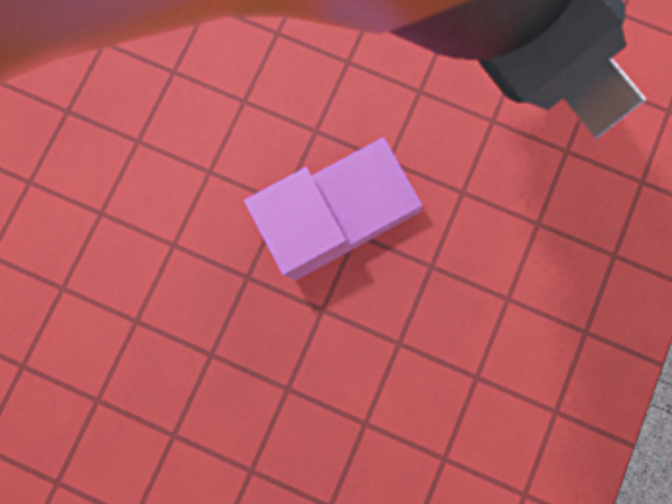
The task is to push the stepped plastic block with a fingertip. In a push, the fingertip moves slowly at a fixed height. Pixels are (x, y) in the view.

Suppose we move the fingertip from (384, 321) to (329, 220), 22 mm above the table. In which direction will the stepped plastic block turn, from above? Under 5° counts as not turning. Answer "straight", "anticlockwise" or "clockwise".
straight
